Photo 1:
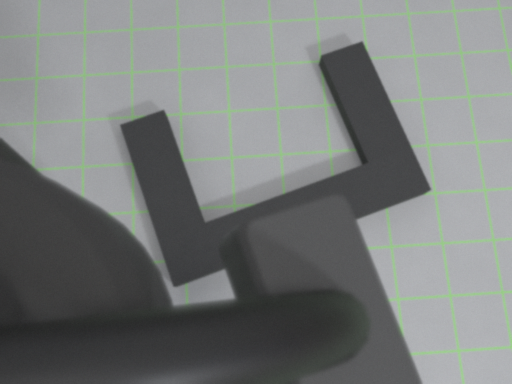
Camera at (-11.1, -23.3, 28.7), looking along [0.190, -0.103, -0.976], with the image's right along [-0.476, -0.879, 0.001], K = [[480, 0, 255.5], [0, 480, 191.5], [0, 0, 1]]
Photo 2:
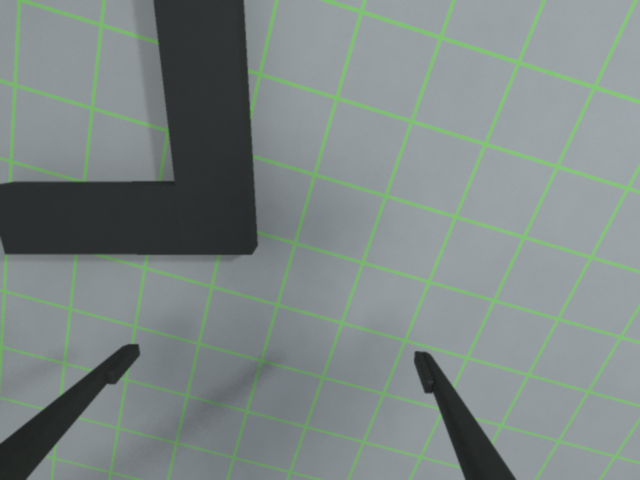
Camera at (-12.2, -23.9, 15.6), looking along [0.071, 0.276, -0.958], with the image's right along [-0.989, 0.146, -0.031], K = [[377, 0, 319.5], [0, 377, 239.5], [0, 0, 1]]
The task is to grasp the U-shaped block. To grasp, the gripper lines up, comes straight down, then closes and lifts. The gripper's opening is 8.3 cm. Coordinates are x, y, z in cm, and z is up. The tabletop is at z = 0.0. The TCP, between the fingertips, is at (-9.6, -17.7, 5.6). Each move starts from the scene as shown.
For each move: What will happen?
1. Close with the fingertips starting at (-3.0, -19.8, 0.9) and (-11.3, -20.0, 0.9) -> It slips out as the fingers close.
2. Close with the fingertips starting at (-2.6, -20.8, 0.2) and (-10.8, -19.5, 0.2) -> A finger hits the U-shaped block on the way in.
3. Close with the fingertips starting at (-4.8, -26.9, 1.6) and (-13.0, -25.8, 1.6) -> The fingers miss it, and close on air.
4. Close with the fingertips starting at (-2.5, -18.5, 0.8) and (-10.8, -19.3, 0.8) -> The fingers miss it, and close on air.
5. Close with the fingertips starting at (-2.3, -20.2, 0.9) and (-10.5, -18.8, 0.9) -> A finger hits the U-shaped block on the way in.
